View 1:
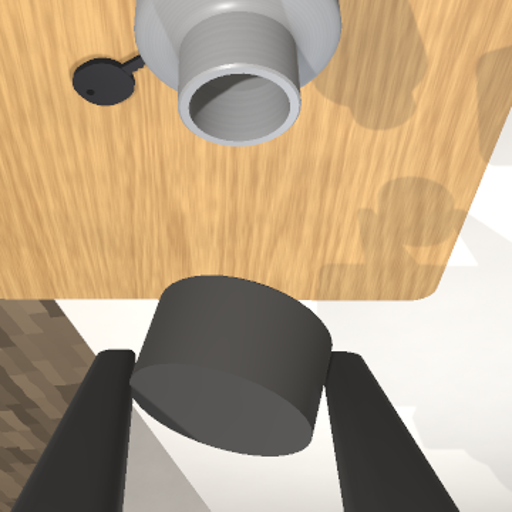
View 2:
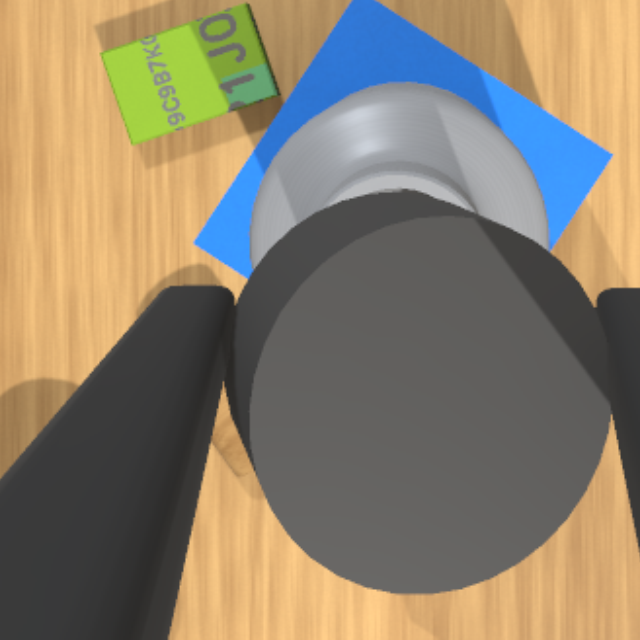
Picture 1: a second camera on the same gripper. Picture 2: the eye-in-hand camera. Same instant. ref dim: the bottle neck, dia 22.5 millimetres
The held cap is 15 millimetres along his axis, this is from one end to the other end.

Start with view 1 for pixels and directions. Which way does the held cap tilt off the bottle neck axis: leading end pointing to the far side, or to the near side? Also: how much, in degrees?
far side, 1°

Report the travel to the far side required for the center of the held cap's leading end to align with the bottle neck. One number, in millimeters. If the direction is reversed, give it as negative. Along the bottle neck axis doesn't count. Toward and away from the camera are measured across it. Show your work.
Leading end at (244, 325), bottle neck at (239, 108)
Gap along the axis ≈ 43.6 mm
Pushed straight on, it lands at (239, 110)
Its miss has a component of 1.3 px to the far side
Scale that way ≈ 3.66 px/mm
Offset = 1.3 / 3.66 = 0.4 mm
Answer: -0.4

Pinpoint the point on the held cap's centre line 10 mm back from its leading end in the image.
(227, 384)

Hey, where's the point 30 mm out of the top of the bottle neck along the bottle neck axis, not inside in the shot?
(242, 248)

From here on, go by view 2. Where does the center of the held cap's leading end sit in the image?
(387, 354)

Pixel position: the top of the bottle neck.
(396, 265)

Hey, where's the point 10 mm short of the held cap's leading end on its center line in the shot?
(421, 387)

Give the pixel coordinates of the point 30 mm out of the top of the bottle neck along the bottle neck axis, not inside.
(391, 321)

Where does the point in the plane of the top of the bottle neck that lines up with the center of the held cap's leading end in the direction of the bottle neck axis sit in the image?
(396, 262)
